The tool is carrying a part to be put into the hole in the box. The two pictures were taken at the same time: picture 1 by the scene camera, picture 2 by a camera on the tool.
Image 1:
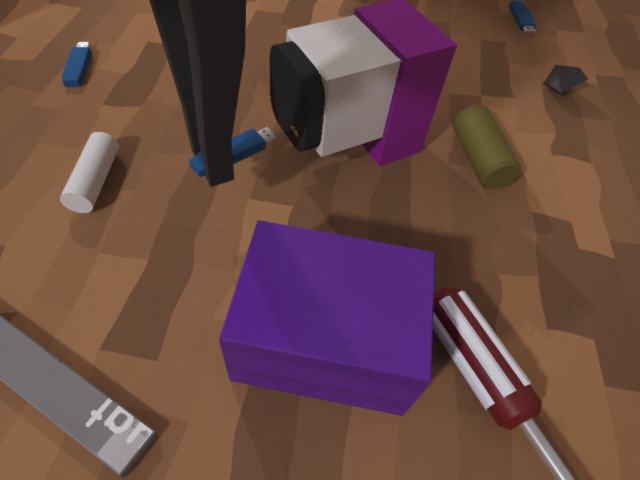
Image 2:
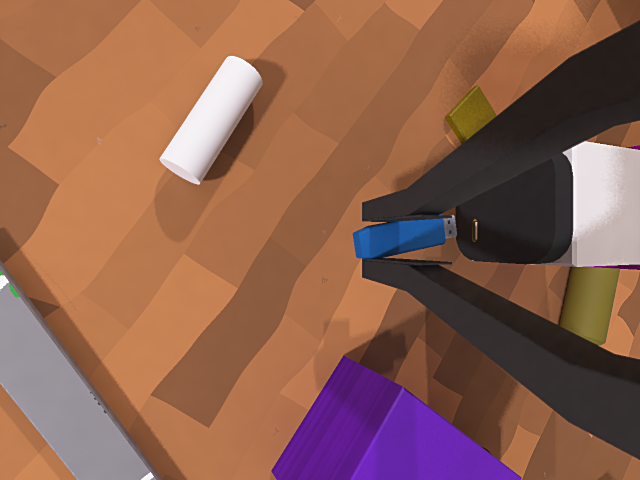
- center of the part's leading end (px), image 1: (271, 132)
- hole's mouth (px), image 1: (294, 129)
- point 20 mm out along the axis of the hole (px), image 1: (256, 141)
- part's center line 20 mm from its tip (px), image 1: (236, 149)
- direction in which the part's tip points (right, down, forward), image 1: [0.80, -0.47, 0.38]
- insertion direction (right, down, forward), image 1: [0.89, -0.34, 0.31]
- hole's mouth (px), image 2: (474, 230)
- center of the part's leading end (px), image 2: (454, 225)
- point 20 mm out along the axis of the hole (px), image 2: (433, 230)
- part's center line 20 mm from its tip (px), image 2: (410, 234)
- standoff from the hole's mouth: 11.1 mm
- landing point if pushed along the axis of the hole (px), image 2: (476, 226)
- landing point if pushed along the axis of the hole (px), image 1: (292, 126)
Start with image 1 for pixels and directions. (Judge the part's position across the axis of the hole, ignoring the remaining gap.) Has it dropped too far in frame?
No
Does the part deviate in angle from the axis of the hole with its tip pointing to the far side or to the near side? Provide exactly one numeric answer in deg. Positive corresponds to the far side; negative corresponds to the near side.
6
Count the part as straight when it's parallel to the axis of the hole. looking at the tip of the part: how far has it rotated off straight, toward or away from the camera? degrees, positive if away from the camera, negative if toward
+6°
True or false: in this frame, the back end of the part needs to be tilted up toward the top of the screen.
True
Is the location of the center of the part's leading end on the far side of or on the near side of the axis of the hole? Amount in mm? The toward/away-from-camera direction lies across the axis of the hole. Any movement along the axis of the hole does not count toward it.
0.7 mm to the far side
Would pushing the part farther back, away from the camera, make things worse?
Yes
